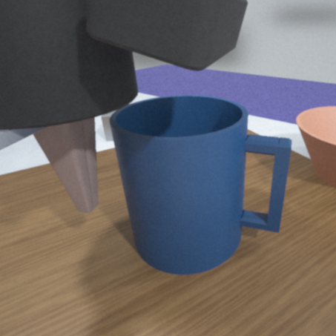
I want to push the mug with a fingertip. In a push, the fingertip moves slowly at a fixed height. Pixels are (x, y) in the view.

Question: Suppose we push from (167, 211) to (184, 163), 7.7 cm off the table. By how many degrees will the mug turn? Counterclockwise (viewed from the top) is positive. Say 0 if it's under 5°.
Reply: 0
